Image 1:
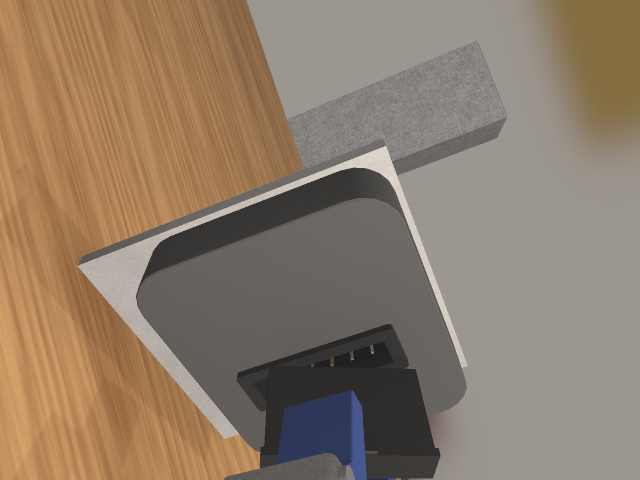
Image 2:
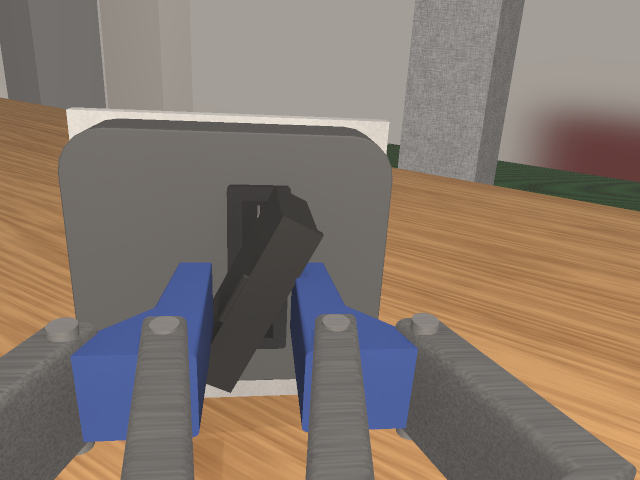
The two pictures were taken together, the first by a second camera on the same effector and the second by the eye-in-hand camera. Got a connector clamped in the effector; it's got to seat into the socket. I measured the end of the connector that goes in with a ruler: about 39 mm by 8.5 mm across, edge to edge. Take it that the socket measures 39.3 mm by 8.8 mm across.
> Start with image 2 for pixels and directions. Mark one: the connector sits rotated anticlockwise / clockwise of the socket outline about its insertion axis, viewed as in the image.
clockwise
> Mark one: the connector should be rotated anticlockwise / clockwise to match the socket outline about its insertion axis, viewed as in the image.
anticlockwise
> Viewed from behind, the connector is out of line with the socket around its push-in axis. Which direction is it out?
Clockwise
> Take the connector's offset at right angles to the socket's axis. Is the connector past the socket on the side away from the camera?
No
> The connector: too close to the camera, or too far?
Too close
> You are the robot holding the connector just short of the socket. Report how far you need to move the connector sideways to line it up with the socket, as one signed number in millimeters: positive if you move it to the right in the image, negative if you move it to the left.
+1.1 mm
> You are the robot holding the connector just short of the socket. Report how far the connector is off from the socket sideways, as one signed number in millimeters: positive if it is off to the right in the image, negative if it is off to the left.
-1.1 mm
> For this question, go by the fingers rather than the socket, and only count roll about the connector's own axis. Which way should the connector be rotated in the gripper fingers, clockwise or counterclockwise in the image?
Counterclockwise
